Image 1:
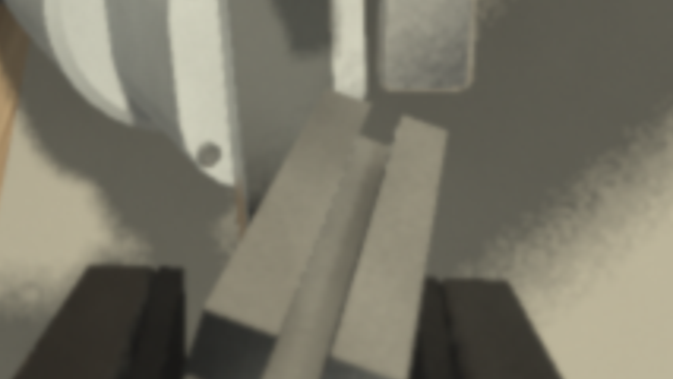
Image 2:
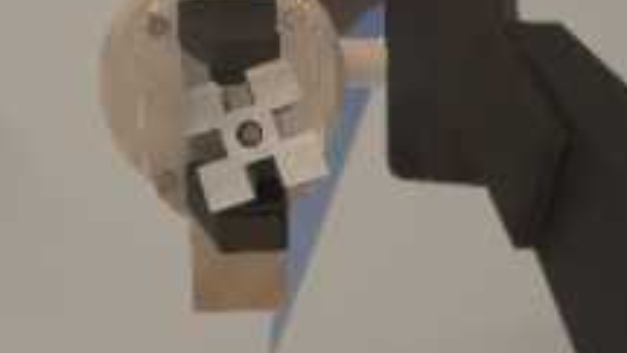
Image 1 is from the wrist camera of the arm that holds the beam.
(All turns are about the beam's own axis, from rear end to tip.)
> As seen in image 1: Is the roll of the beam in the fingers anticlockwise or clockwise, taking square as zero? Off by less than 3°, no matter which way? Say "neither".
clockwise
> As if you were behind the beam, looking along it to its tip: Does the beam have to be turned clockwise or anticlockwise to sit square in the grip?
anticlockwise
